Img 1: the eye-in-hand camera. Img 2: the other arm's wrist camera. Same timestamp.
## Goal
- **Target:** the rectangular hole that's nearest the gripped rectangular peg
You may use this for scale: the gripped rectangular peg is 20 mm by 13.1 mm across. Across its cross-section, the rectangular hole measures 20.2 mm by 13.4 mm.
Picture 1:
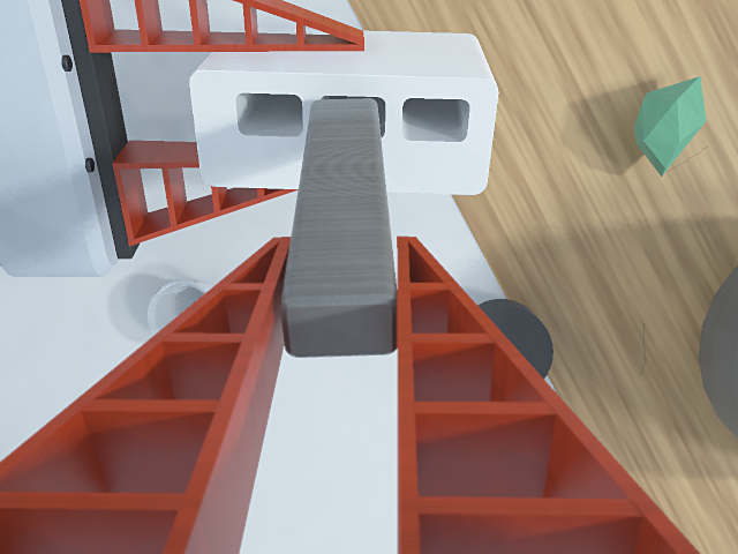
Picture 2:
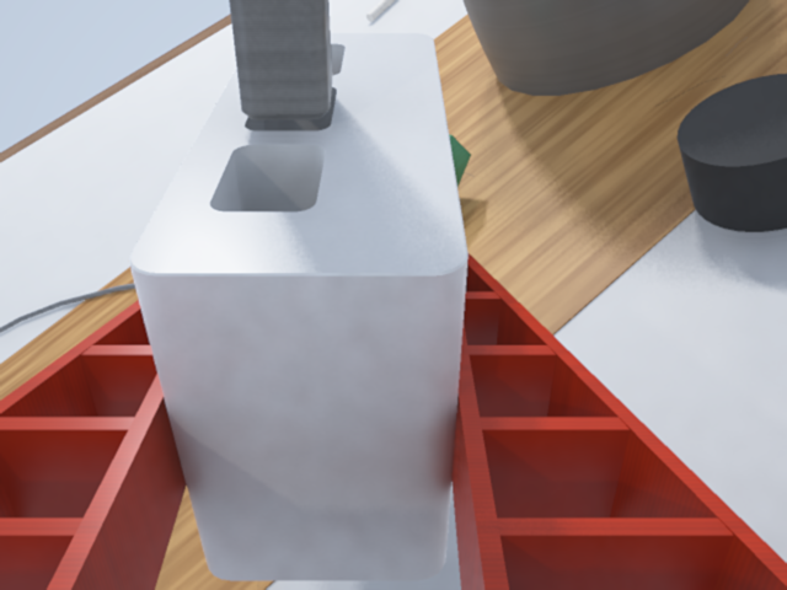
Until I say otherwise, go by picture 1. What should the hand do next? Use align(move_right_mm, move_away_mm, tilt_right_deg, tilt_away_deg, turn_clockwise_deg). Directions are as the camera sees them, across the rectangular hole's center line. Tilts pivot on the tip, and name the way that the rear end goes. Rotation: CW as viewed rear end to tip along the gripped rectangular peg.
align(2.2, -0.3, -3, 0, 2)
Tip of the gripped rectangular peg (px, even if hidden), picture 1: (344, 119)
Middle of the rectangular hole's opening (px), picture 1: (352, 117)
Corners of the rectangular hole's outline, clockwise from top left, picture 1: (318, 95), (386, 97), (384, 139), (319, 137)
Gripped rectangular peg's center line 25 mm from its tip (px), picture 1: (344, 150)
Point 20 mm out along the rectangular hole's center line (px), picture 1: (348, 142)
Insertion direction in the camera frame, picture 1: [0.04, -0.54, 0.84]
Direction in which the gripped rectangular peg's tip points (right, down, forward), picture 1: [-0.02, -0.54, 0.84]
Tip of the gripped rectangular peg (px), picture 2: (290, 102)
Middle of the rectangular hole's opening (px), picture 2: (293, 106)
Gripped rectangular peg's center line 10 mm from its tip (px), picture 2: (285, 36)
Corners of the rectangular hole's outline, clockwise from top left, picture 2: (261, 85), (338, 85), (329, 131), (241, 131)
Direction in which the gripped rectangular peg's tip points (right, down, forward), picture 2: [0.00, 0.85, 0.53]
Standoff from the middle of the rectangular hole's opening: 1.6 mm
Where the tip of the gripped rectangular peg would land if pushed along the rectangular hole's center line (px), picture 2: (291, 111)
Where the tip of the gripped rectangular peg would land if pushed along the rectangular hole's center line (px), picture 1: (345, 117)
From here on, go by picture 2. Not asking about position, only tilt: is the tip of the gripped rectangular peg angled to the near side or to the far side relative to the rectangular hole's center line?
Near side
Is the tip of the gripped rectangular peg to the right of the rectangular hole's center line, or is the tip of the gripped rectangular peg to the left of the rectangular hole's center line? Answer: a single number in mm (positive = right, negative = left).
-0.4
